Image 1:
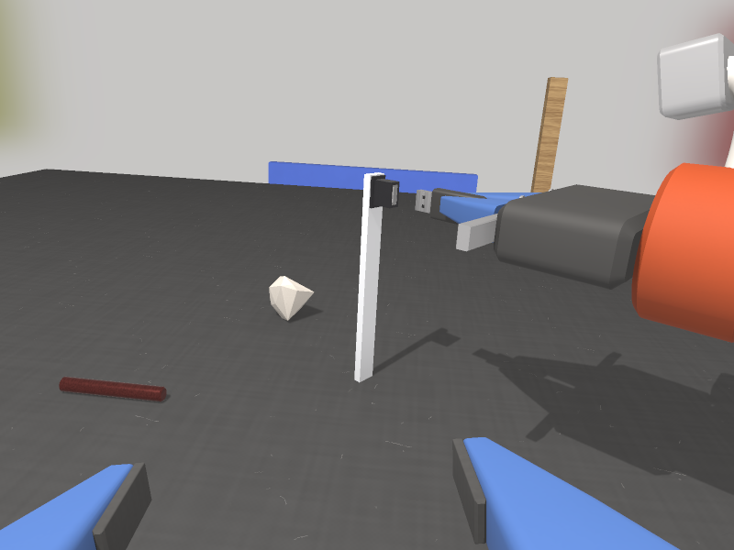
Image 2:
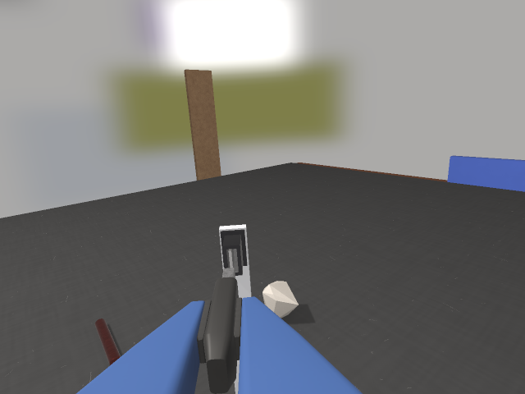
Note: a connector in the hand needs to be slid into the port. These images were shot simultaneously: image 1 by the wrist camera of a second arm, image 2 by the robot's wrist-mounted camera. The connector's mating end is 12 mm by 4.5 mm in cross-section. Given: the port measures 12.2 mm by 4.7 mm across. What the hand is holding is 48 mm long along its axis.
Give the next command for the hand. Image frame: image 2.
It's lined up and straight, so guide it straight in.
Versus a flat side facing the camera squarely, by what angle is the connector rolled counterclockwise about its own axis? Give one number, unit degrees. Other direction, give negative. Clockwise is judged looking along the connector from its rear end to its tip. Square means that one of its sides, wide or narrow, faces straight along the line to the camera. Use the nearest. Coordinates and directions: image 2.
11
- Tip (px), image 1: (417, 199)
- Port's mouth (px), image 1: (394, 194)
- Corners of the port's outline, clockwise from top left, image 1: (392, 185), (397, 184), (396, 204), (391, 205)
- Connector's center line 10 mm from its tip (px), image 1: (431, 202)
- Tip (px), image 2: (230, 280)
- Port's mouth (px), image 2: (232, 260)
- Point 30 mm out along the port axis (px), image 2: (228, 297)
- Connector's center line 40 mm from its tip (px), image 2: (220, 353)
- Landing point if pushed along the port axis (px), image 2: (232, 261)
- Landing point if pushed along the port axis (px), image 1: (394, 195)
